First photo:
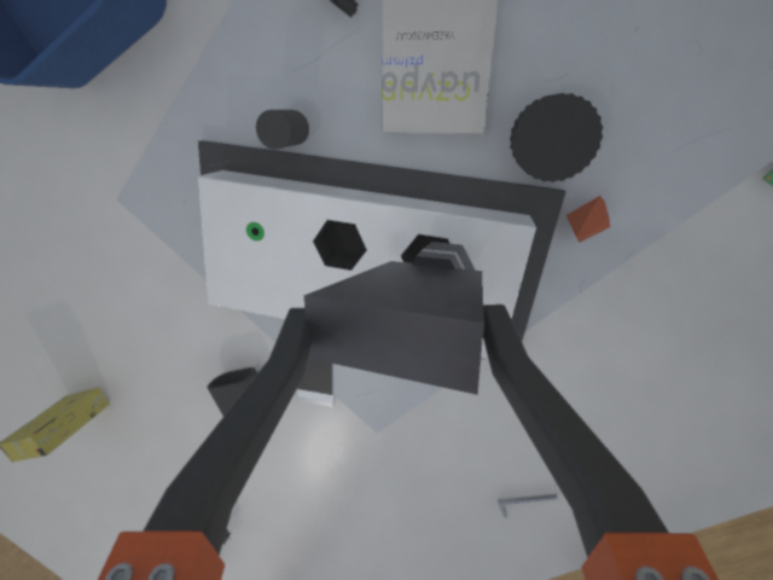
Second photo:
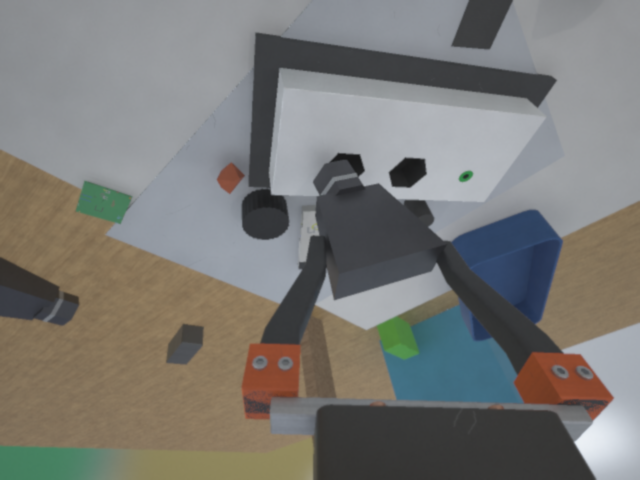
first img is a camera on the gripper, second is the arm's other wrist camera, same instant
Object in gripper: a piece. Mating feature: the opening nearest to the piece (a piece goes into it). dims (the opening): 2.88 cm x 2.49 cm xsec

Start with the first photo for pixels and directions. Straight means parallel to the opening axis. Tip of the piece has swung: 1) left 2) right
2
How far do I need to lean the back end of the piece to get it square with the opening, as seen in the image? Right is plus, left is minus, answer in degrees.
11°
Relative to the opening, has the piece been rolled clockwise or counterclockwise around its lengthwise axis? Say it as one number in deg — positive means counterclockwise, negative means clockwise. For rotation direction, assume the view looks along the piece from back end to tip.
+8
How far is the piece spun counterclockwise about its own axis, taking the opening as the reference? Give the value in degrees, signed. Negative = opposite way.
+8
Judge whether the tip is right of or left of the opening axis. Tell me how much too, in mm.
Right, 8.9 mm
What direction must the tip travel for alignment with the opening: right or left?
Left
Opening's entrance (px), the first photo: (429, 260)
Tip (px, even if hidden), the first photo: (446, 268)
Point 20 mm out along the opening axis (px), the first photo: (425, 275)
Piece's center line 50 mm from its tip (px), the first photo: (412, 310)
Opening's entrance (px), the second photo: (344, 169)
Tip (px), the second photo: (333, 176)
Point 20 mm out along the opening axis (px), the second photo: (351, 190)
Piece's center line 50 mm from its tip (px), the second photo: (367, 234)
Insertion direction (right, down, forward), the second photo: [-0.16, -0.76, 0.63]
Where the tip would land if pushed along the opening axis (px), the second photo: (331, 169)
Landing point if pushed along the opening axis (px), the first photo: (447, 262)
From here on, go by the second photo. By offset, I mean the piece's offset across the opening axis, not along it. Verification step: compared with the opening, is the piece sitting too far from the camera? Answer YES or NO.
NO
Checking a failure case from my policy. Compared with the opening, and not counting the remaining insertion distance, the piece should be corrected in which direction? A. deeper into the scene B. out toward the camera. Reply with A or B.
A
